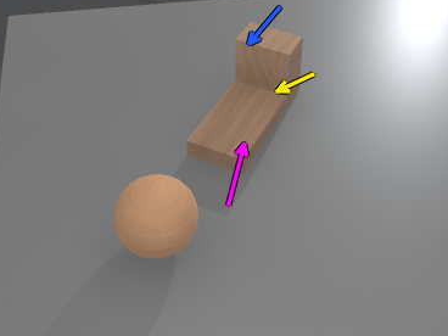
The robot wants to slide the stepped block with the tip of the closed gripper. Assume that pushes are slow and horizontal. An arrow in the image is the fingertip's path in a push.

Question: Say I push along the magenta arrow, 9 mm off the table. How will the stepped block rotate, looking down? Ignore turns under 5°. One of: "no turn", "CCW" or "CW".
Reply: no turn
